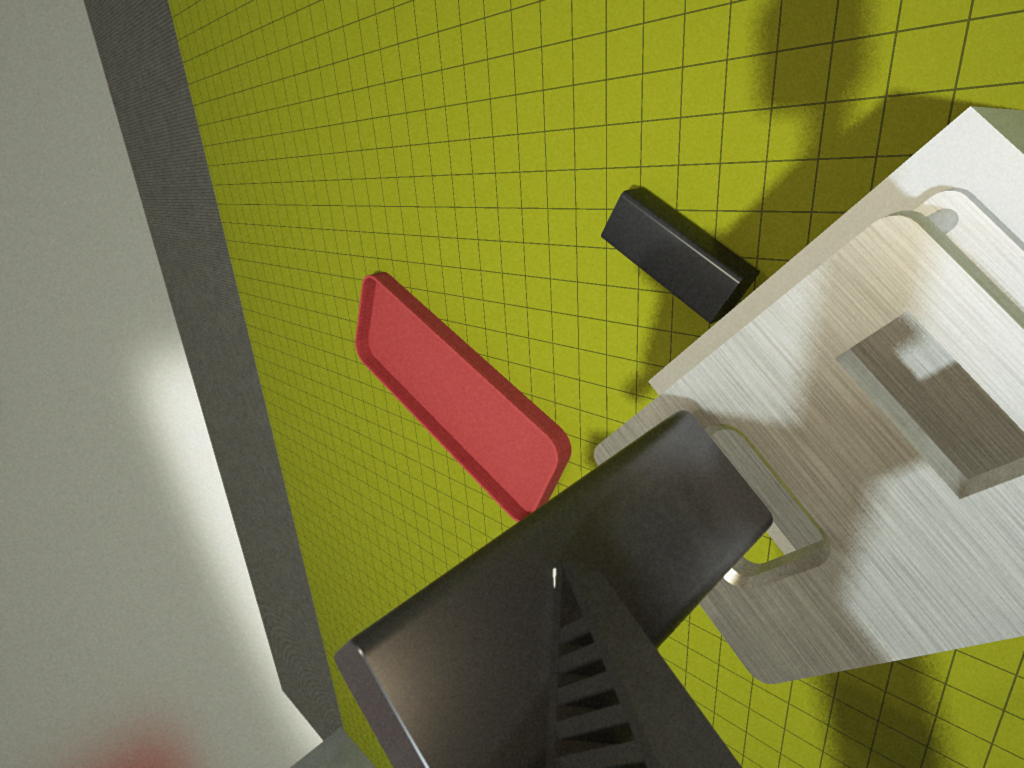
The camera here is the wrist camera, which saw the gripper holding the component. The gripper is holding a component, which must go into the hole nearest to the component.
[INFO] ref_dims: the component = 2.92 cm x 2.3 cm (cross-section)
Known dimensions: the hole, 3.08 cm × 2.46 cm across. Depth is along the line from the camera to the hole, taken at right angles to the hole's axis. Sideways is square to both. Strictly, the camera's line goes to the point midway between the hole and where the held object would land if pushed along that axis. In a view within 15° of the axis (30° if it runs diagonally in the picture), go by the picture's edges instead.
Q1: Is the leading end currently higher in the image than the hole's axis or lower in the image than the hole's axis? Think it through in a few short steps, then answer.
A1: Leading end at [696, 482], hole at [732, 509]
Gap along the axis ≈ 4.3 mm
Pushed straight in, it lands at [705, 473]
Its miss has a component of 44.1 px toward the top of the picture
Scale that way ≈ 4.85 px/mm
Offset = 44.1 / 4.85 = 9.1 mm
Answer: Higher
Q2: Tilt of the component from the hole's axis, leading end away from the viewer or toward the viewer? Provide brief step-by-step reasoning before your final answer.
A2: If it were straight, the component would be seen about 39° from end-on
It's seen about 46° from end-on
Its tail end leans 46 - 39 = 7° away from the viewer, so its leading end points toward the viewer
Answer: Toward
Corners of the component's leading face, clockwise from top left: [627, 448], [685, 404], [780, 523], [705, 552]
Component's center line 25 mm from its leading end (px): [624, 542]
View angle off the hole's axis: 39°
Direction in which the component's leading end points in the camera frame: [0.73, -0.37, 0.57]
